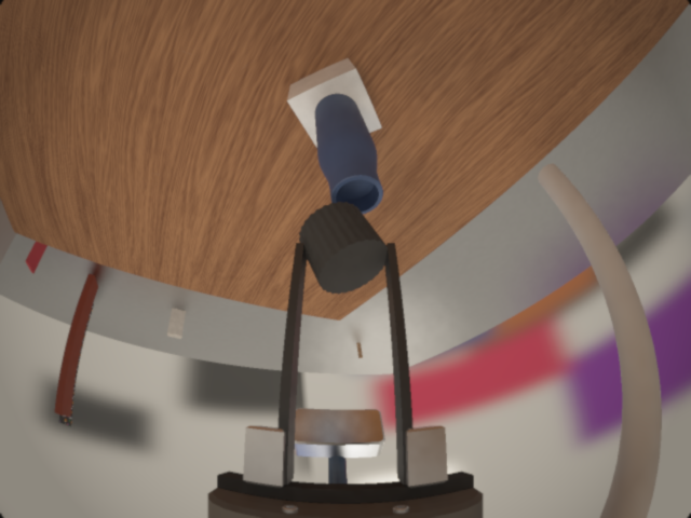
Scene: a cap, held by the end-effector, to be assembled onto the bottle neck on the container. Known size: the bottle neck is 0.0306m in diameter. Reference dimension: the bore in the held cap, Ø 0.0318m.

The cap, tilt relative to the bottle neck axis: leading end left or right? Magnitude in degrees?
18° left
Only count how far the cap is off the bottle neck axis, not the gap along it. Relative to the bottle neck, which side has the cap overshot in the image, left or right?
Left
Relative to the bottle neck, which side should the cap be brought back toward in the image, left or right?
Right
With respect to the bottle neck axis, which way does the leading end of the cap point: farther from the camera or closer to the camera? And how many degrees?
1° farther
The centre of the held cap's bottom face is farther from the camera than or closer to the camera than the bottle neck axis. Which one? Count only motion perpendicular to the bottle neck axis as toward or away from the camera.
farther
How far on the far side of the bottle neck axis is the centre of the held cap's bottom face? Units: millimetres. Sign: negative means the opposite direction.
5
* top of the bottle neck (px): [357, 197]
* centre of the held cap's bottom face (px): [331, 230]
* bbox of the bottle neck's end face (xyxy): [332, 176, 382, 215]
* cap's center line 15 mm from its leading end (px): [342, 248]
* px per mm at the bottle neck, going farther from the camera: 1.3
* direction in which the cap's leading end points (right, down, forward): [-0.42, -0.70, 0.58]
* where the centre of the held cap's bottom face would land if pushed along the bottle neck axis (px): [329, 208]
